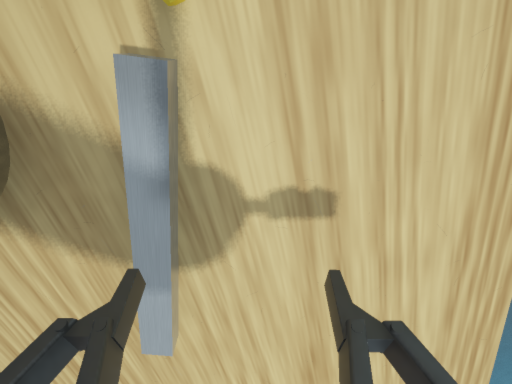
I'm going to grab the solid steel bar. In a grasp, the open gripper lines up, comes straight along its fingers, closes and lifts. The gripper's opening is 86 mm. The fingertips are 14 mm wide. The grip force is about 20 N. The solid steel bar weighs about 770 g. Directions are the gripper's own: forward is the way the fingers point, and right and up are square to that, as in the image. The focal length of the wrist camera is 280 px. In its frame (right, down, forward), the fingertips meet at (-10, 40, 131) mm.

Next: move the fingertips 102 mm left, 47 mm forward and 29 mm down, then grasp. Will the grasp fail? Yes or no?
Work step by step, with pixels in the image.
Open fingertips: (22, 235) and (152, 236)
Their height above the table: 8 mm
Way in: a finger hits the solid steel bar at (156, 258).
Answer: Yes

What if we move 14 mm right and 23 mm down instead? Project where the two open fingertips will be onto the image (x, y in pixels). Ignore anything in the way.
(180, 301) and (344, 302)

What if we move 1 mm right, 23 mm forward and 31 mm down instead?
(168, 270) and (311, 271)

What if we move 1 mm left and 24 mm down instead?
(152, 301) and (316, 302)

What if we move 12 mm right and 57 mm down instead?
(187, 328) and (329, 329)

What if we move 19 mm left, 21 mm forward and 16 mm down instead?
(129, 258) and (281, 259)

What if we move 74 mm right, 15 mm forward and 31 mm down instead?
(291, 284) and (439, 285)
